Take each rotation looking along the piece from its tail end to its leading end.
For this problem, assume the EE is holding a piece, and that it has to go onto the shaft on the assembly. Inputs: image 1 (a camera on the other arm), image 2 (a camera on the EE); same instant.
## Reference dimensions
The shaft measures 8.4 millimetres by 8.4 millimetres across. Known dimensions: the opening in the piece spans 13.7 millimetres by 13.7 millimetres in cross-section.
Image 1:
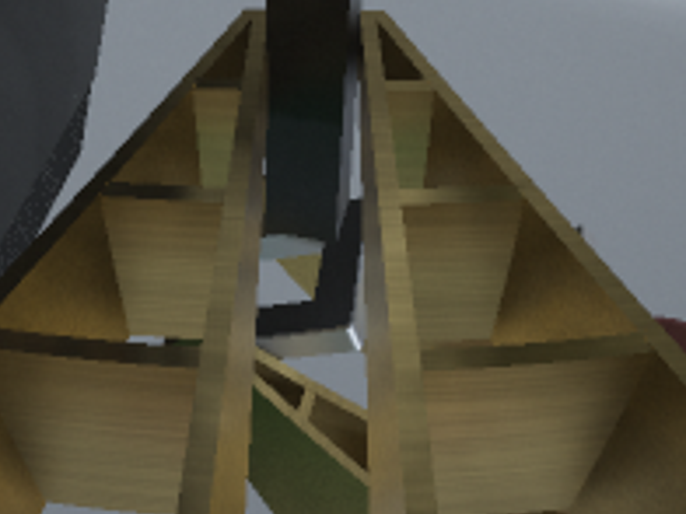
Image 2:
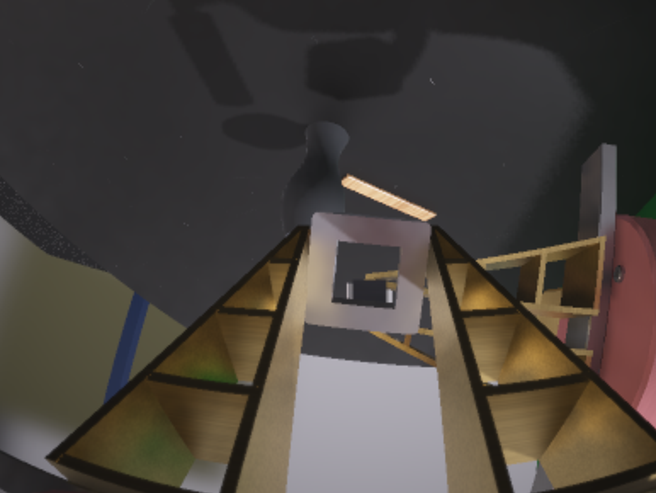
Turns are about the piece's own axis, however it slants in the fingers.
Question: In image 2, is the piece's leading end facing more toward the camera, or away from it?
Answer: away

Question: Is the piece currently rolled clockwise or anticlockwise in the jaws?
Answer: clockwise
